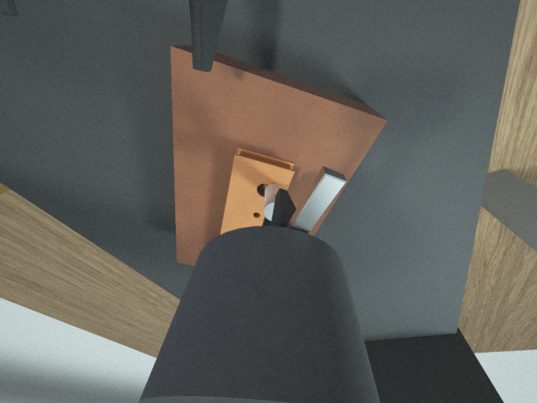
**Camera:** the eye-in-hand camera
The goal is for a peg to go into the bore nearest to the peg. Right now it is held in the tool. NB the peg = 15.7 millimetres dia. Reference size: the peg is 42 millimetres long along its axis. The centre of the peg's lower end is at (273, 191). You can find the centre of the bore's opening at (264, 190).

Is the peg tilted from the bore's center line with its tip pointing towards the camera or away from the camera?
away
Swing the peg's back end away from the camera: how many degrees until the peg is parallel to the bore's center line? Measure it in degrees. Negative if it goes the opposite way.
15
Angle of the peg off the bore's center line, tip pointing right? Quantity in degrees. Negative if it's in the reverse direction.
-3
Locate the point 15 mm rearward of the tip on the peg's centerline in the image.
(273, 197)
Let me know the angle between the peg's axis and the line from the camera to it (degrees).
21
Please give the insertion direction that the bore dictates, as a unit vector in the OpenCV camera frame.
[0.06, -0.62, 0.78]
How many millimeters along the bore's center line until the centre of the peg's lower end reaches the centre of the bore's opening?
4.4 mm
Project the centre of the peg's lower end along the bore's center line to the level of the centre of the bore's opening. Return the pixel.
(273, 188)
